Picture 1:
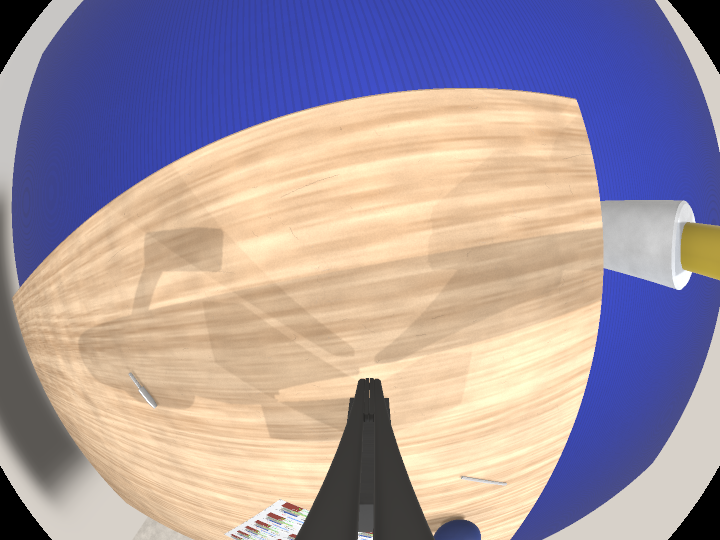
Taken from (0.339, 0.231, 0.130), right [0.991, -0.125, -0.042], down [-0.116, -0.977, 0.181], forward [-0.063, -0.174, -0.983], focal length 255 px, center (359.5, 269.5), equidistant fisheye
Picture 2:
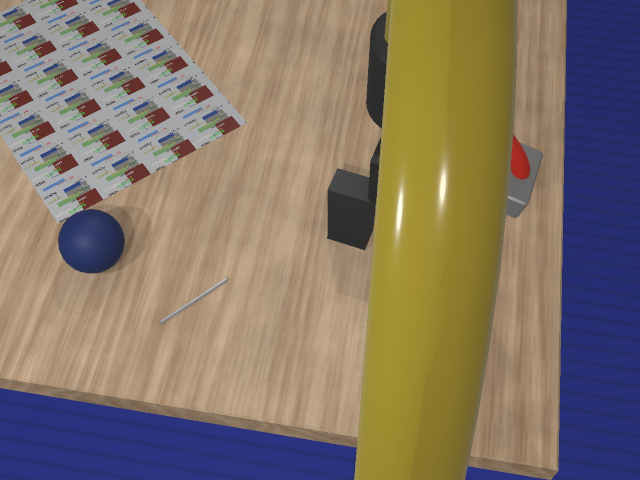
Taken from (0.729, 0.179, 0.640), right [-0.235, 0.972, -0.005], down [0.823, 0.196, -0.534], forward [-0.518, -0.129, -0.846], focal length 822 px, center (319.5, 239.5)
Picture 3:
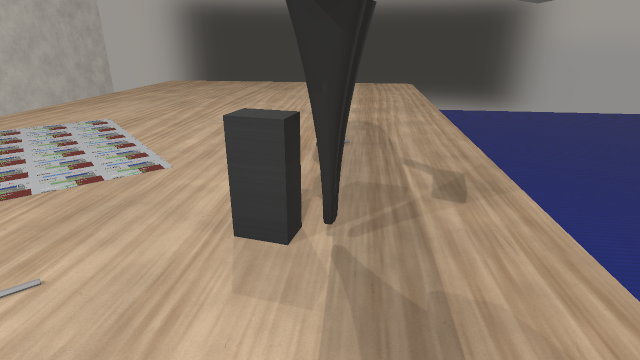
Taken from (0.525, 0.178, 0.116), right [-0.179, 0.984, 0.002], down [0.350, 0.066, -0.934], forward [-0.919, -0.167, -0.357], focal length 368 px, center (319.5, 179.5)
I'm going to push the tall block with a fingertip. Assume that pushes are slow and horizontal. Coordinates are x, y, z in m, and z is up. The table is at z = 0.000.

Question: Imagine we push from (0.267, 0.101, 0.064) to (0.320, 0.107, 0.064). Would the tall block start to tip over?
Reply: Yes
